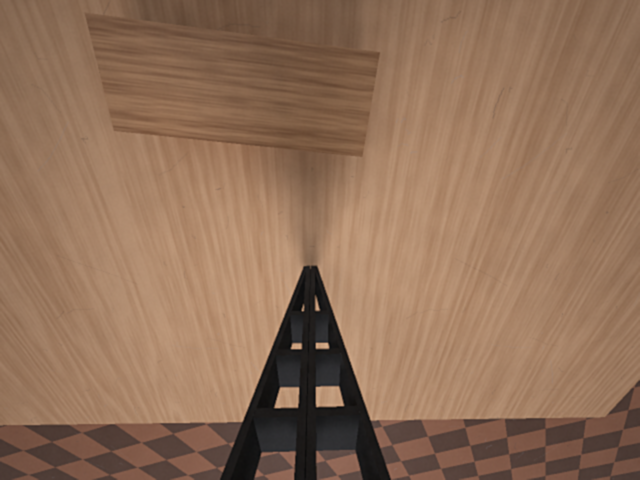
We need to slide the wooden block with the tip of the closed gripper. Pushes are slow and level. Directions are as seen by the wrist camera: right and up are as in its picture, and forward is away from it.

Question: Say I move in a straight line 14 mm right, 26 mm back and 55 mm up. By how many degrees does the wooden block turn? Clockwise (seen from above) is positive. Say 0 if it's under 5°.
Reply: -24

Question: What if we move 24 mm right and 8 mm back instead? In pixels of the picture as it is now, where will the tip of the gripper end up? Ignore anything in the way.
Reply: (374, 280)
